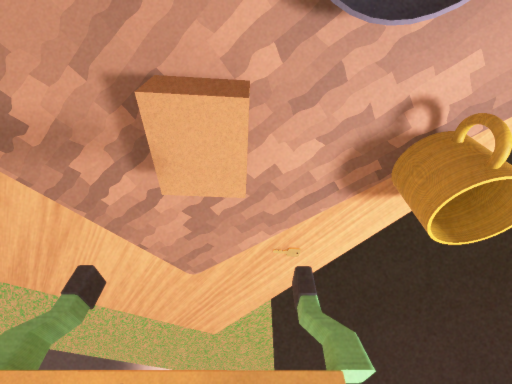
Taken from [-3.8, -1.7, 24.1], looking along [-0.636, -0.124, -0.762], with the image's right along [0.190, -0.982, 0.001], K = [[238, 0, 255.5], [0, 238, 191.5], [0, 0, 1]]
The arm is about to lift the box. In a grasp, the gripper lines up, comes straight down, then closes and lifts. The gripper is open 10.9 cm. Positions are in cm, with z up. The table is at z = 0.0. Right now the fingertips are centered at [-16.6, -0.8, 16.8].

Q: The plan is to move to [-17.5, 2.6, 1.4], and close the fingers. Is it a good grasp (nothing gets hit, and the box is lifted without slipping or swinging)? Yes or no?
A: No

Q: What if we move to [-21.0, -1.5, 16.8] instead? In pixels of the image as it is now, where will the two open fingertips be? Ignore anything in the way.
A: [126, 308] and [284, 309]

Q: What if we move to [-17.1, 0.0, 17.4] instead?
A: [83, 286] and [278, 287]

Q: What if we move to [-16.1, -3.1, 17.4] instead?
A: [139, 282] and [337, 283]

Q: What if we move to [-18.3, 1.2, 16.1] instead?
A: [80, 275] and [254, 276]
